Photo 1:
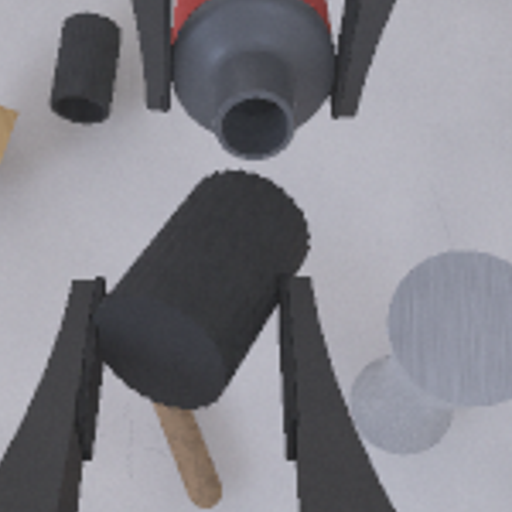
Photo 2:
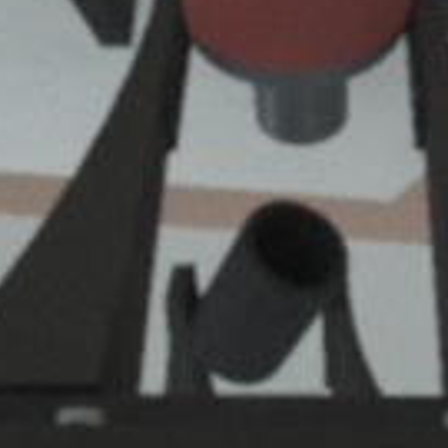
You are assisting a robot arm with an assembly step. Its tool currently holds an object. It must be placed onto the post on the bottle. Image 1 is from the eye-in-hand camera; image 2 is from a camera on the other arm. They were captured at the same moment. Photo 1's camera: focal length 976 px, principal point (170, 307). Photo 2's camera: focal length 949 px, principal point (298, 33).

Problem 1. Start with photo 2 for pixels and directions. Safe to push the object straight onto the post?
Not yet. Tilt the object's tail end 24° to the right and 3° nearer to the camera, pivoting on its leading end. Shift the object 2 mm to the right and 1 mm further from the camera. Then guide it straight on.
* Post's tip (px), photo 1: (255, 127)
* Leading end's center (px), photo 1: (248, 225)
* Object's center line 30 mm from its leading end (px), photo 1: (160, 349)
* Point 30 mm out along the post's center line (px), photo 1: (259, 231)
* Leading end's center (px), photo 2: (297, 246)
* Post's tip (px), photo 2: (302, 114)
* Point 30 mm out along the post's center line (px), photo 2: (308, 237)
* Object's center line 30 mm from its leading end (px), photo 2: (239, 334)
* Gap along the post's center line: 31 mm
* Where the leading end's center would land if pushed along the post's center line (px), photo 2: (290, 120)
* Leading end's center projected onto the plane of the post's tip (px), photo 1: (245, 119)
